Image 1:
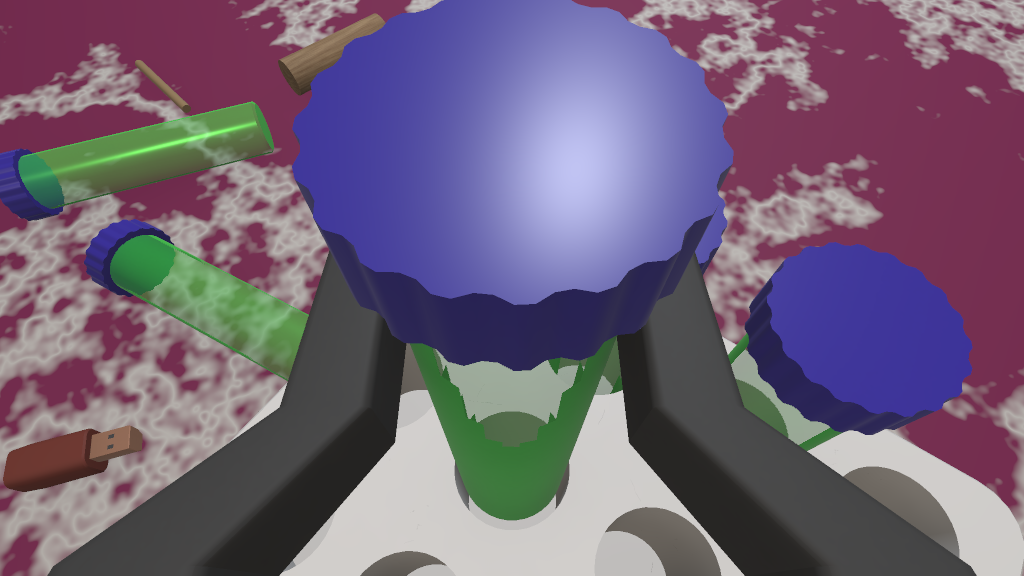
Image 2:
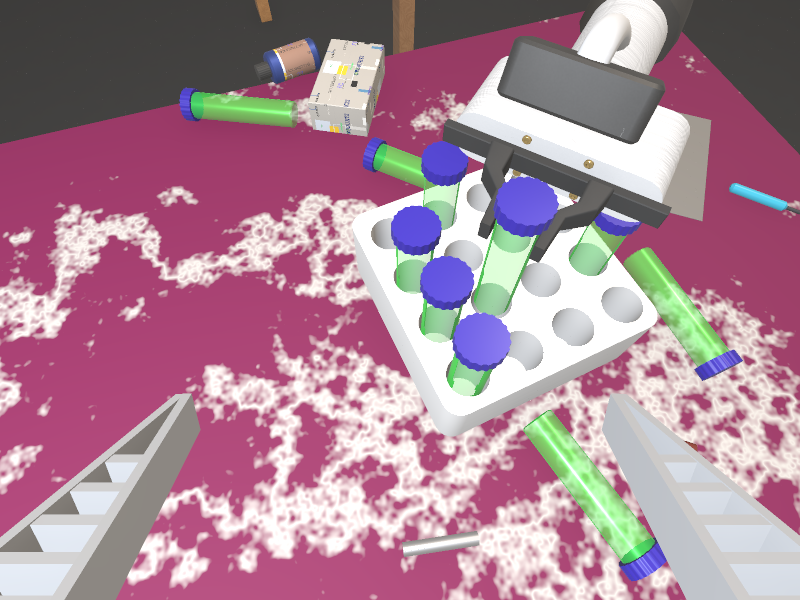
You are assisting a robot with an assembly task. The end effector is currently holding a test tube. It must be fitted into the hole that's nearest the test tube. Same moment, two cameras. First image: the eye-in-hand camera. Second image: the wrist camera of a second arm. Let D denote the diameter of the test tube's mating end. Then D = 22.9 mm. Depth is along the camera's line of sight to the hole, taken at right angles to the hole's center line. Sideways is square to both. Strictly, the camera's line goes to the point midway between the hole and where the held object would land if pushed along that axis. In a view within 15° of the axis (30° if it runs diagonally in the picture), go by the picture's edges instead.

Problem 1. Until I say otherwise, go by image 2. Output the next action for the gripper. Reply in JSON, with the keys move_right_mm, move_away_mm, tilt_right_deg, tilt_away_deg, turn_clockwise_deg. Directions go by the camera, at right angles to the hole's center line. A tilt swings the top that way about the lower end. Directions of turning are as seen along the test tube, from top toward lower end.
{"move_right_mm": 0.0, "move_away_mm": 0.0, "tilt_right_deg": 0, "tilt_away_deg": 0, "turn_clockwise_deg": 0}

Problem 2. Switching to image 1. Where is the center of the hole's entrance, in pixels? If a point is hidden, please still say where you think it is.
(512, 467)

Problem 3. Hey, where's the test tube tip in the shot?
(512, 467)

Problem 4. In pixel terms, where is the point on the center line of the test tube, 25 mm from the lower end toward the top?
(512, 437)

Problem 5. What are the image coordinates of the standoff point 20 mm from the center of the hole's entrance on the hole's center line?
(511, 445)

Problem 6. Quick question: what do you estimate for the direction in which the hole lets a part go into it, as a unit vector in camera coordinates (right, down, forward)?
[0.00, 0.51, 0.86]

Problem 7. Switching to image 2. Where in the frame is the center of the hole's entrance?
(491, 300)

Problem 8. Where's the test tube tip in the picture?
(491, 300)

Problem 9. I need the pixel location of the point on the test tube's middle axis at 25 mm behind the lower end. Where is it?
(498, 281)

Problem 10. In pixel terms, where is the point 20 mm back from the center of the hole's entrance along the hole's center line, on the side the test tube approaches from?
(496, 285)

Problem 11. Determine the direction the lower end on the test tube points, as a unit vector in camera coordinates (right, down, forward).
[0.00, 0.45, 0.89]

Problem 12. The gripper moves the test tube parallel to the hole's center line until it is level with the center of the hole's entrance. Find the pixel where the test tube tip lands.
(491, 300)

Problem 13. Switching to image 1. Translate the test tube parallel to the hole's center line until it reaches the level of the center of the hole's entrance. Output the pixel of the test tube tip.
(512, 467)
